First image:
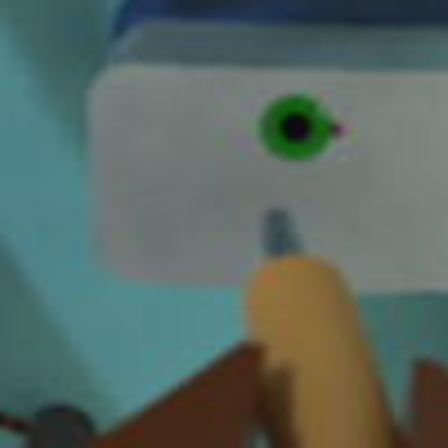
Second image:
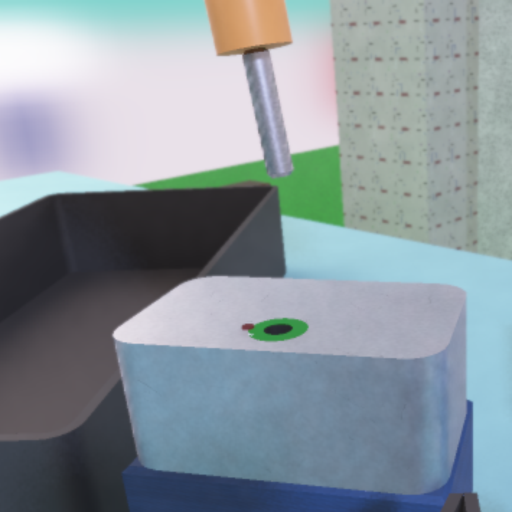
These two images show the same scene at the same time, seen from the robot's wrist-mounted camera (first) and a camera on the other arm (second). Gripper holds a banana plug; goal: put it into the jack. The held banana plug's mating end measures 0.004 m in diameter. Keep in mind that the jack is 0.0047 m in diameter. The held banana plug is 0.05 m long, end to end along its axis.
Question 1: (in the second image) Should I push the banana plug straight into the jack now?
No. Swing the banana plug's back end 6 degrees right and 6 degrees toward the camera, pivoting on its leading end. Shift the banana plug 2.9 mm left and 2.0 mm toward the camera. Then guide it straight in.
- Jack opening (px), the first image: x=295, y=128
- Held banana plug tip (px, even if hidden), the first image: x=275, y=220
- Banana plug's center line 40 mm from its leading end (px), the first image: x=329, y=431
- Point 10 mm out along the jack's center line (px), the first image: x=294, y=155
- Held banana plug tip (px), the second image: x=281, y=176
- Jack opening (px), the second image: x=278, y=329
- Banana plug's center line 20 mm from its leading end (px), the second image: x=251, y=34
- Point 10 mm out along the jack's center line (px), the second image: x=271, y=269
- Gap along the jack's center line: 23.8 mm
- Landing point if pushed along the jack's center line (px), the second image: x=295, y=323
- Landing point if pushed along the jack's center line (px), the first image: x=281, y=148

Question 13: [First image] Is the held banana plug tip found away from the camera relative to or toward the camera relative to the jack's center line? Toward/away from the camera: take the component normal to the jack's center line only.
Away

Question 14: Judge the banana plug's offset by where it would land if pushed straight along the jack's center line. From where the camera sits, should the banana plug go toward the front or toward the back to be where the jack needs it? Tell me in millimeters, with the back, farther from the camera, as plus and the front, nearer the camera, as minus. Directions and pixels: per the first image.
-3.0 mm
